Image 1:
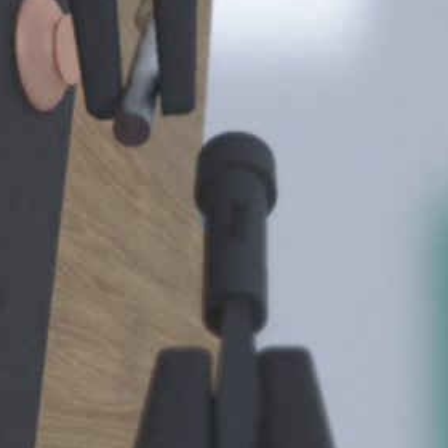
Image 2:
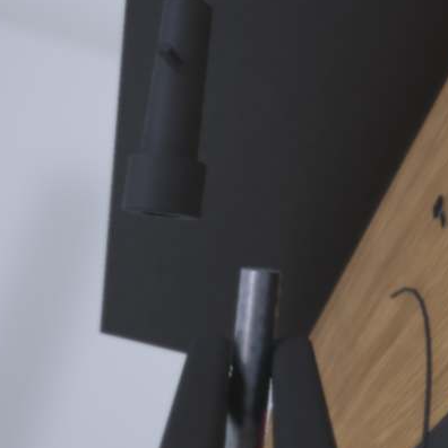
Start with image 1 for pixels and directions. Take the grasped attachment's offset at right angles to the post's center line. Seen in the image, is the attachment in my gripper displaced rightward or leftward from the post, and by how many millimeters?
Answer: Rightward, 16.2 mm
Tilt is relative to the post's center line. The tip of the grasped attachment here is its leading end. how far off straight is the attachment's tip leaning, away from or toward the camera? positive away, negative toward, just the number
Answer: -5°
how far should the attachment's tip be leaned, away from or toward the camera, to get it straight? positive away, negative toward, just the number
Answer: +5°
